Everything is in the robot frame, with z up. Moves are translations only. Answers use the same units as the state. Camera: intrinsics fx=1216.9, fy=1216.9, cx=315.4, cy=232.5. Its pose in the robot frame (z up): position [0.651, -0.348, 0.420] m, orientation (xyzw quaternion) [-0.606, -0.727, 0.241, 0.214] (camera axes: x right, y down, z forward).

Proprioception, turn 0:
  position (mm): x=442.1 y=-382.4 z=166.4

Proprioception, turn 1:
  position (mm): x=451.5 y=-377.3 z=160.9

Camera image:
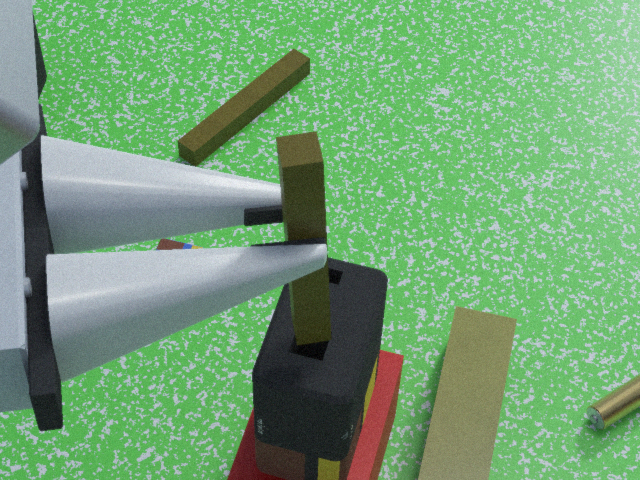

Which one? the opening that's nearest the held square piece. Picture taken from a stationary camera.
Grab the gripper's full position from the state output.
x=451.5 y=-377.3 z=160.9
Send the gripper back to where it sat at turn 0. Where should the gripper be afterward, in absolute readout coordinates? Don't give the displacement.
x=442.1 y=-382.4 z=166.4
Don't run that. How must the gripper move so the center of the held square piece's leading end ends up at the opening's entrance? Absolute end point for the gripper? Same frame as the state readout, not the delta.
x=450.6 y=-377.7 z=151.8
